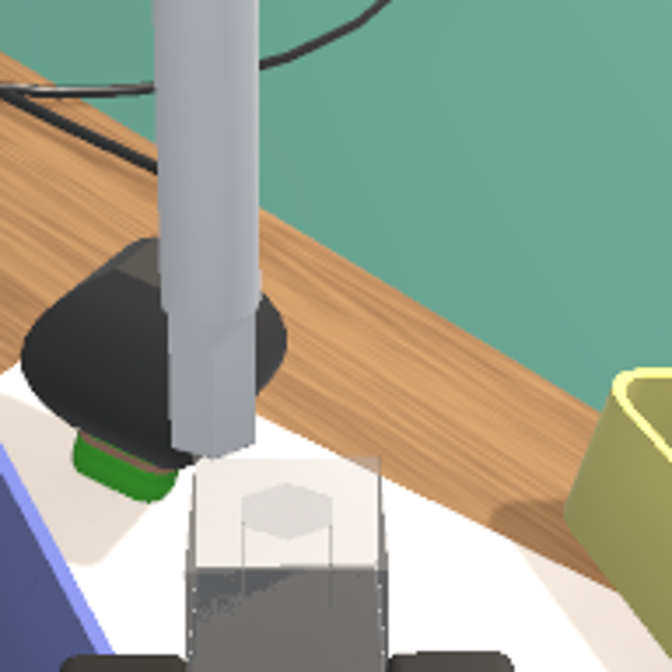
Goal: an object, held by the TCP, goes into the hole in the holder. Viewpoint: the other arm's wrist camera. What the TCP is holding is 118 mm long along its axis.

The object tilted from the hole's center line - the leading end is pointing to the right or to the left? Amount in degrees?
0 degrees

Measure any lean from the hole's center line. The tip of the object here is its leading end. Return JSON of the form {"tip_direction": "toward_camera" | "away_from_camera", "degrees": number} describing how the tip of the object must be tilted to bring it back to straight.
{"tip_direction": "toward_camera", "degrees": 3}

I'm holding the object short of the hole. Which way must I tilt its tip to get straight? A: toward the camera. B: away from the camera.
A

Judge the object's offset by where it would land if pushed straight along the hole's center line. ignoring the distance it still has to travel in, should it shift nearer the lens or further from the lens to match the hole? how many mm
nearer the lens, 2.1 mm

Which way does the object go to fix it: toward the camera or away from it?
Toward the camera, 2.1 mm.

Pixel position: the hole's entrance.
(287, 510)

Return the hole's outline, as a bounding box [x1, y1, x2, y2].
[241, 484, 332, 538]

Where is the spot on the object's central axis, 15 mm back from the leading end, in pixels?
(209, 229)

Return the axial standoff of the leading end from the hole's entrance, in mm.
4.3 mm

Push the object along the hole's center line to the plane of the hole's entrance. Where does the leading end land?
(213, 494)

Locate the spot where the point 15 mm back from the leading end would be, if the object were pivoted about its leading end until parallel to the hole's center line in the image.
(209, 224)
